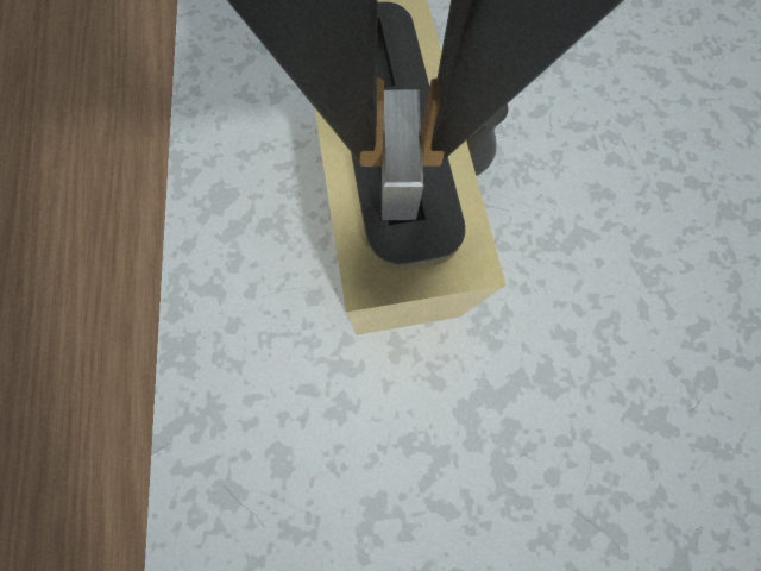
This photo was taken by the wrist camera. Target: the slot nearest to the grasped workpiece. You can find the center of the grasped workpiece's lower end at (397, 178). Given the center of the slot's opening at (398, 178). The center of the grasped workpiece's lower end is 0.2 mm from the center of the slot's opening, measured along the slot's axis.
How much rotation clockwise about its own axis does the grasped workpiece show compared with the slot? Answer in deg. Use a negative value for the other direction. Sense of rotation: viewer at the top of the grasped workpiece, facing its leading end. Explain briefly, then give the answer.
Across its leading end, its midline runs from (384, 178) to (411, 178)
Matched to the slot, that would run from (384, 180) to (411, 176)
So it's rolled about 9° clockwise
=> +9
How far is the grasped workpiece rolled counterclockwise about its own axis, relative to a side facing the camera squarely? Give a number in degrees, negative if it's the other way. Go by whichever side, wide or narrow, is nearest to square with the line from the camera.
+6
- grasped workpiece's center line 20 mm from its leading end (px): (401, 138)
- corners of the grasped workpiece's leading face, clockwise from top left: (383, 140), (410, 140), (413, 218), (384, 218)
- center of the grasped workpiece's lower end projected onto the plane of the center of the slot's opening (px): (397, 178)
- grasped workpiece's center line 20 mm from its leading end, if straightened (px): (402, 138)
